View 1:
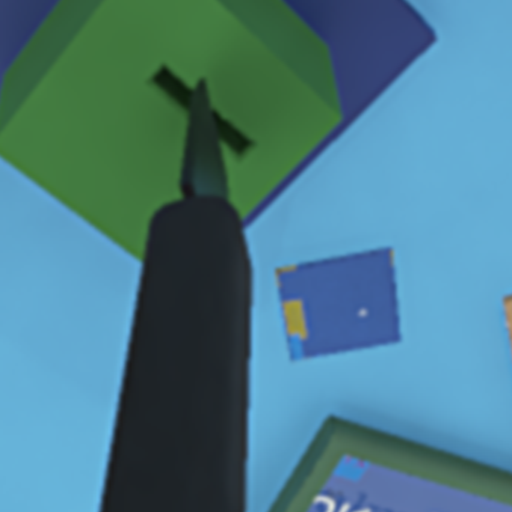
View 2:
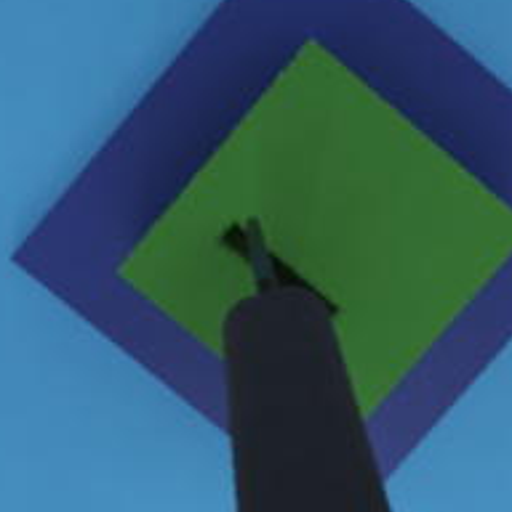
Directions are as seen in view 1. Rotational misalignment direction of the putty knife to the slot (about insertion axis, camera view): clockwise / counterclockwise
clockwise
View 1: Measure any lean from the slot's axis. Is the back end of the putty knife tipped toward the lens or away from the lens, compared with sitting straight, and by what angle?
Toward the lens, 6°
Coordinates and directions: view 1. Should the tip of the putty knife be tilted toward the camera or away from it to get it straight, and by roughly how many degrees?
Toward the camera, 6°
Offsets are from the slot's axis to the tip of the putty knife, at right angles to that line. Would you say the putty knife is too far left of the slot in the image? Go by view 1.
No
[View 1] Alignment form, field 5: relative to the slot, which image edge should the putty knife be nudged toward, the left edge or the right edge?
Left edge
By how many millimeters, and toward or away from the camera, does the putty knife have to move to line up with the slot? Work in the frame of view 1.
1 mm toward the camera.
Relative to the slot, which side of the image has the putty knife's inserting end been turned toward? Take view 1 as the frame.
Right
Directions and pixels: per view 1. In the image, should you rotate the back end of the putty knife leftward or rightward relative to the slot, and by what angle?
Rightward, 3°
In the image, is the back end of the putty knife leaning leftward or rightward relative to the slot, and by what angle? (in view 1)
Leftward, 3°
